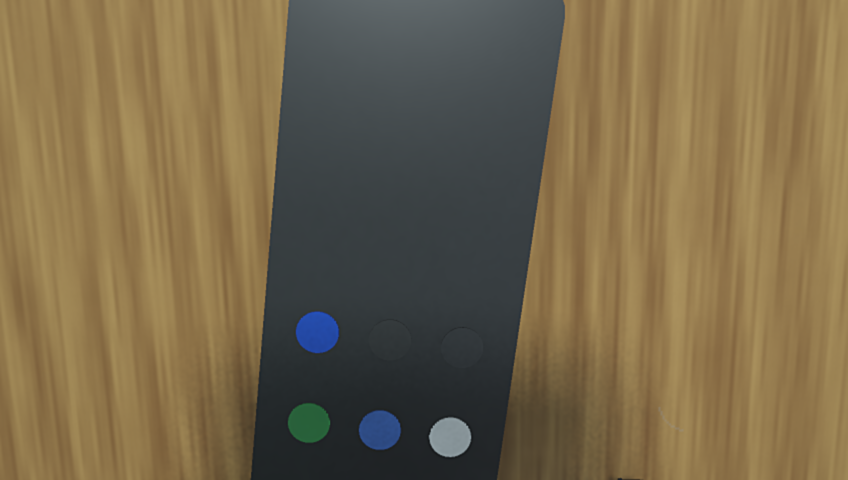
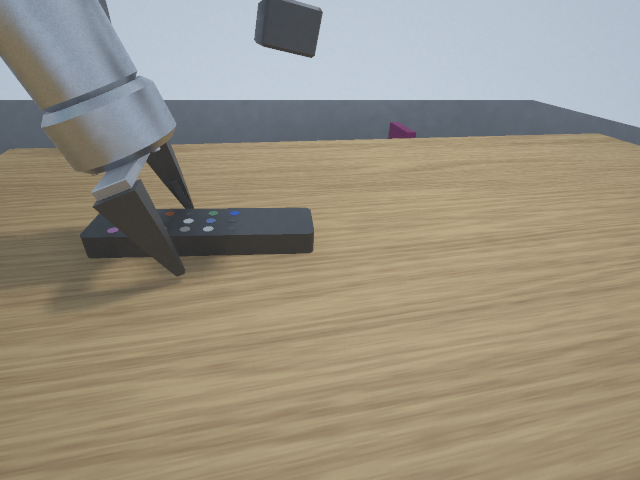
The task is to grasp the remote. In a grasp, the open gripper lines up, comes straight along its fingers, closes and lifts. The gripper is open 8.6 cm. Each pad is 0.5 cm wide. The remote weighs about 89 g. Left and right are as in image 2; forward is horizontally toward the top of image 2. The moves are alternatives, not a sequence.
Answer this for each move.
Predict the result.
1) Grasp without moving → It's held firmly, and lifts cleanly.
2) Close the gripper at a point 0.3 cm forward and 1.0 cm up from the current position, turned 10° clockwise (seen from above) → It's held firmly, and lifts cleanly.
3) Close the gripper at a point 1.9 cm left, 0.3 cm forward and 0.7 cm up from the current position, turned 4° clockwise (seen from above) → It's held firmly, and lifts cleanly.
